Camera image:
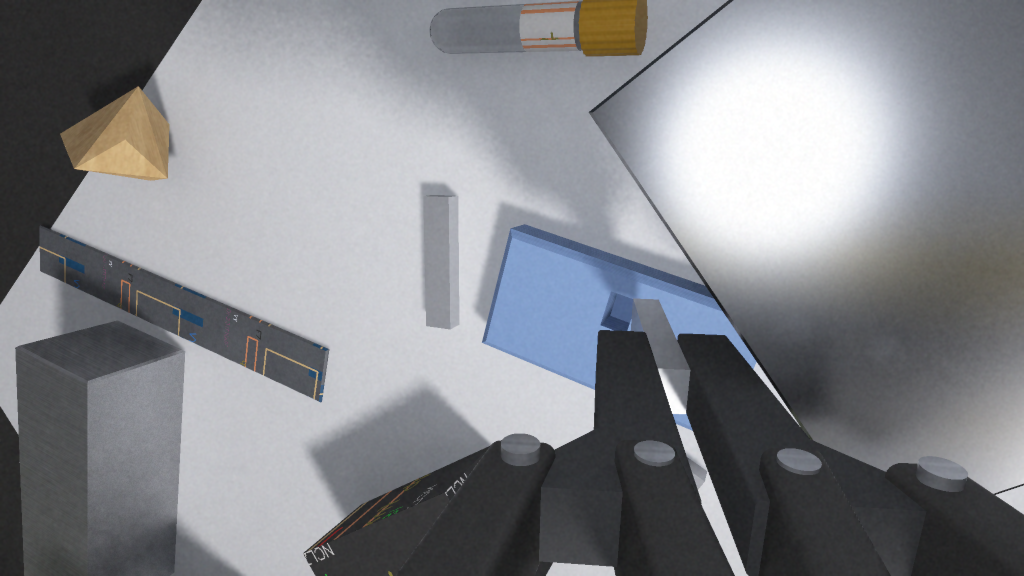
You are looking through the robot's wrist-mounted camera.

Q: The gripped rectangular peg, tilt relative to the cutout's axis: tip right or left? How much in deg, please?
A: 18° left
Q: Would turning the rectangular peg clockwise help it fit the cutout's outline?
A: Yes.
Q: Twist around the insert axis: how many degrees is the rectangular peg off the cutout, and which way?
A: 13°, counterclockwise
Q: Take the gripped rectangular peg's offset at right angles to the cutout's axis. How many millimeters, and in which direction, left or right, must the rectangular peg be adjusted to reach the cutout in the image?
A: 8.2 mm, left
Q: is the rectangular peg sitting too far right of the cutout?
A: yes
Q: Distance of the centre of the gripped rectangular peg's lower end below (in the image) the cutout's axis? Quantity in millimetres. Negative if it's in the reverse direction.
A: -2.6
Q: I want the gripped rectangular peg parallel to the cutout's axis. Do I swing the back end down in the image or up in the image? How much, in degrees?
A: 4° up
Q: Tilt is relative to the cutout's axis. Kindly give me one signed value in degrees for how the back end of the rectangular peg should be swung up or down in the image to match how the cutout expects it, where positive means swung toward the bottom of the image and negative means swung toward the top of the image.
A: -4°
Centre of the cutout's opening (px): (618, 313)
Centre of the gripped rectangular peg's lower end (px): (644, 316)
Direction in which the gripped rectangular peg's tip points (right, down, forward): [0.09, -0.29, 0.95]
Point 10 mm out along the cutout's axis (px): (608, 323)
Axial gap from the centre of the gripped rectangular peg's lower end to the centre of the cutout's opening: 9.7 mm
